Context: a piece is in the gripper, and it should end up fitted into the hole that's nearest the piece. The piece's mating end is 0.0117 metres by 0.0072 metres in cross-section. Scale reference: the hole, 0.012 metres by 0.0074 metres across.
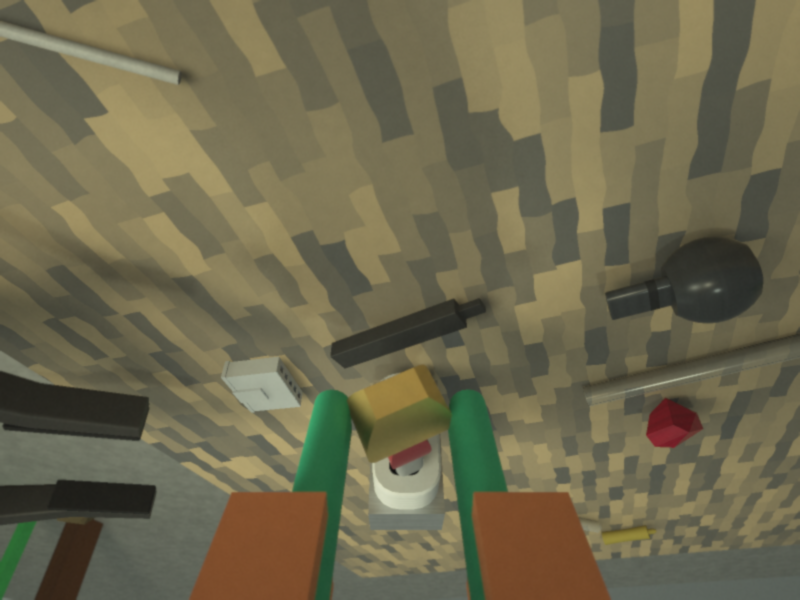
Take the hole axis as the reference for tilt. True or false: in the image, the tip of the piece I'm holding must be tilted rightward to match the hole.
False
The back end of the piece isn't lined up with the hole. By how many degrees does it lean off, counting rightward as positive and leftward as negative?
-4°
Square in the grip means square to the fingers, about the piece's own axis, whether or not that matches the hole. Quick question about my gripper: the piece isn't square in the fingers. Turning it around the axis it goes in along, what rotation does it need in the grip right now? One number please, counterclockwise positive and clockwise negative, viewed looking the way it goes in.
-23°
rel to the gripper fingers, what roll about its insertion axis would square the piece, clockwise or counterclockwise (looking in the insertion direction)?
clockwise
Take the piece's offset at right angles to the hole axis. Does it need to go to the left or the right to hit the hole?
left
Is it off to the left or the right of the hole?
right
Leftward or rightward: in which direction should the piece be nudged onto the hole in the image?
Leftward
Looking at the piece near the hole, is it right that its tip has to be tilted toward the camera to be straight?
Yes
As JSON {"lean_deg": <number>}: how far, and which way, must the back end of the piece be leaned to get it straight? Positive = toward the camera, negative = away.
{"lean_deg": -6}
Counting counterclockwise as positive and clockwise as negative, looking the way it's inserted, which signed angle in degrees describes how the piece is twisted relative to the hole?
23°
